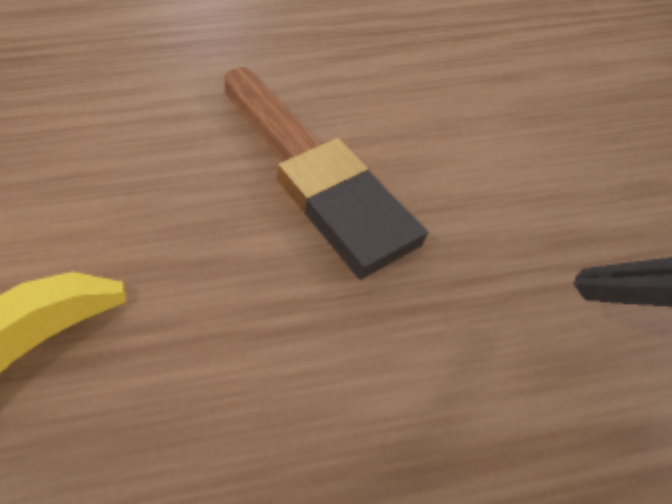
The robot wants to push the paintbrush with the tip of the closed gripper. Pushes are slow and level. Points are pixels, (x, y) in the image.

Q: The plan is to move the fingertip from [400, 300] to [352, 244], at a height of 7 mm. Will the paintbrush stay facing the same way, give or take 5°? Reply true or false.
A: true
